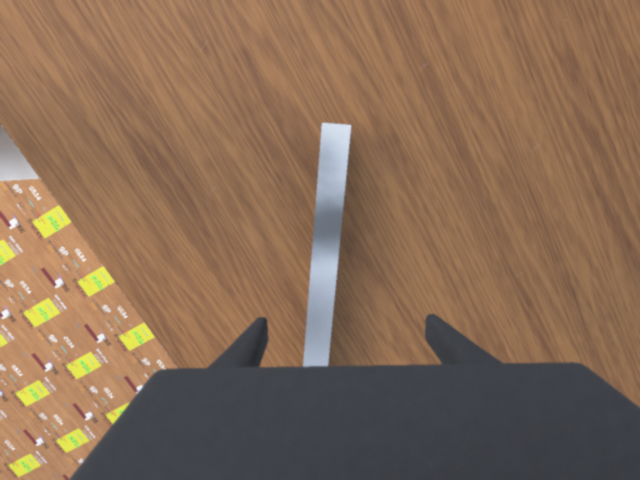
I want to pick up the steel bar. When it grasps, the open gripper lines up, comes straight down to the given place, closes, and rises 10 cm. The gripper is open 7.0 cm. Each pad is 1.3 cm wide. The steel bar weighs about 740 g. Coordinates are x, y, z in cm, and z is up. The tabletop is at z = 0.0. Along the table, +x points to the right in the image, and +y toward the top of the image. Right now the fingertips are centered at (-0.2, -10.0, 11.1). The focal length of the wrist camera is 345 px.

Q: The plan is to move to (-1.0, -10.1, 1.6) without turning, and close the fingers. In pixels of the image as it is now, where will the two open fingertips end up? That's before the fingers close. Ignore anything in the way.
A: (276, 266) and (374, 265)

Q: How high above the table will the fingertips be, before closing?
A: 1.6 cm

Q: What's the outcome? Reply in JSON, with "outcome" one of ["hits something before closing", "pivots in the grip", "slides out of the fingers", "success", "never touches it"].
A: {"outcome": "success"}
